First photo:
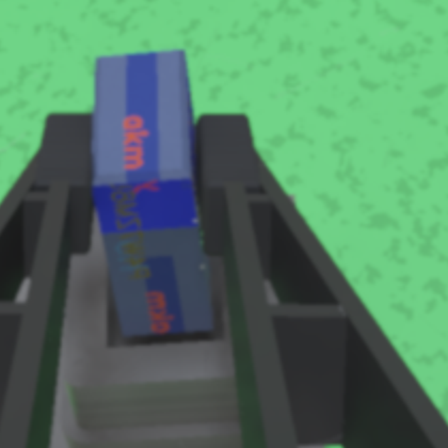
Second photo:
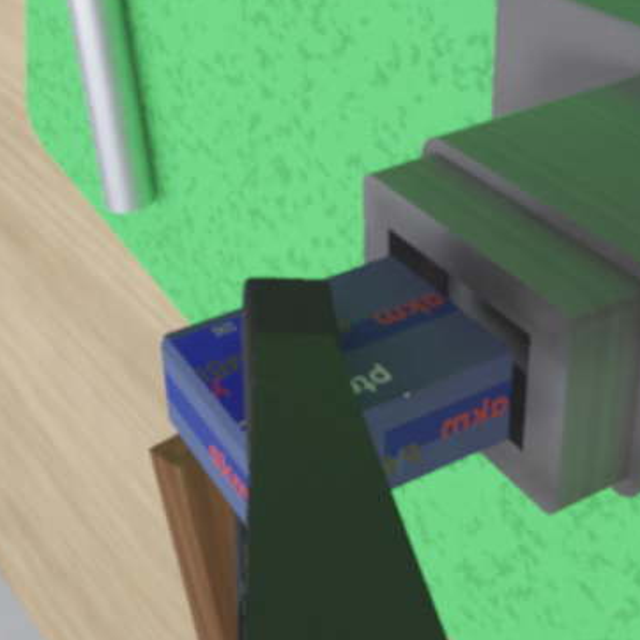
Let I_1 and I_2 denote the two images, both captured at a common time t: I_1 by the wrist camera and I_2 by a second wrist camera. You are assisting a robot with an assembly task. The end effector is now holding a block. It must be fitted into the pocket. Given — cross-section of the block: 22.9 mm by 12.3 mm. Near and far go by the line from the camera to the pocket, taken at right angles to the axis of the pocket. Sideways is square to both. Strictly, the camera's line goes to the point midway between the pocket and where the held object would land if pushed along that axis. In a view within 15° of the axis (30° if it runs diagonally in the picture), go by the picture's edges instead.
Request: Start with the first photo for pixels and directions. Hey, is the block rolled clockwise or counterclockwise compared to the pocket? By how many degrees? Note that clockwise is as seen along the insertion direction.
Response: 0 deg

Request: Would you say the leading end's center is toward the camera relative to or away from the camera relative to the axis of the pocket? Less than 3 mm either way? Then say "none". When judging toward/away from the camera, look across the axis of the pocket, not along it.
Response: none

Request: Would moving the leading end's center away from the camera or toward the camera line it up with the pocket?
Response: away
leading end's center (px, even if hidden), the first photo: (166, 269)
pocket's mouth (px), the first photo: (163, 265)
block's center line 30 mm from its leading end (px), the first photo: (142, 123)
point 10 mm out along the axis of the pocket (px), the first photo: (155, 220)
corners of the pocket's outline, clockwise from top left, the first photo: (108, 197), (215, 189), (224, 340), (106, 348)
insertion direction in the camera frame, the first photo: [0.13, 0.76, 0.63]
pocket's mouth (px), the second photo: (451, 333)
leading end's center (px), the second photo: (452, 340)
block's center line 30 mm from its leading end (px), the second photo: (227, 428)
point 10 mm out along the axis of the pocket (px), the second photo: (382, 360)
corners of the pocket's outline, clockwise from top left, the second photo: (388, 227), (530, 335), (522, 452), (388, 332)
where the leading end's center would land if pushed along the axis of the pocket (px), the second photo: (461, 336)
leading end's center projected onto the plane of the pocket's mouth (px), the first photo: (167, 274)
